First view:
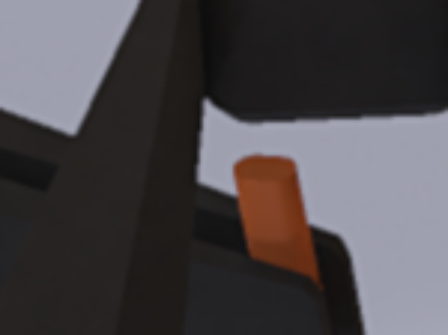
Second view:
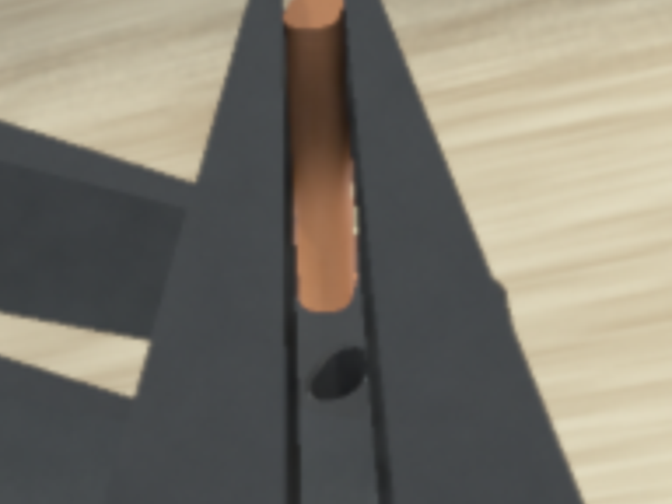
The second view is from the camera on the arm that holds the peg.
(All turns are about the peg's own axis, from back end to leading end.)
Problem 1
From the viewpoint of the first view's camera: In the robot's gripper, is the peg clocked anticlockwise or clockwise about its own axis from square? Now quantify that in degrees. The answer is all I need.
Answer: 11° anticlockwise
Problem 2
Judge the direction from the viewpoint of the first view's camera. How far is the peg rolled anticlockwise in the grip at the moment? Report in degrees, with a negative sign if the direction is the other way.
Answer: 11
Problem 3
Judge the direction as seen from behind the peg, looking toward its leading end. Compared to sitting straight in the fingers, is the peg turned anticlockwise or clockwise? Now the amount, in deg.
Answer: 11° clockwise
